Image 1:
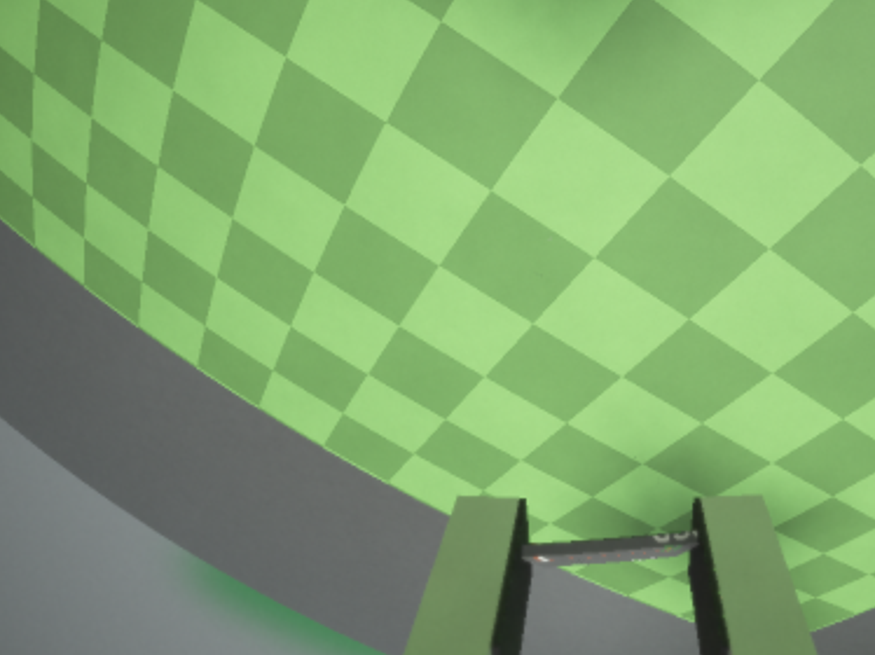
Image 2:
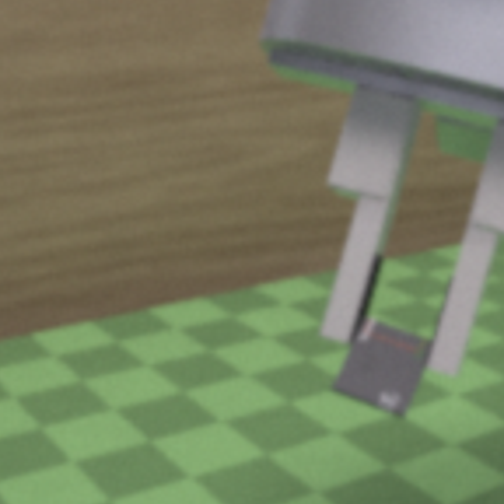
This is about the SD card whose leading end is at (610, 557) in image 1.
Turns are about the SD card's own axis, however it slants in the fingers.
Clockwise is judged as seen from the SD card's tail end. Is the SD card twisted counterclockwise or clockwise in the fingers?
Counterclockwise
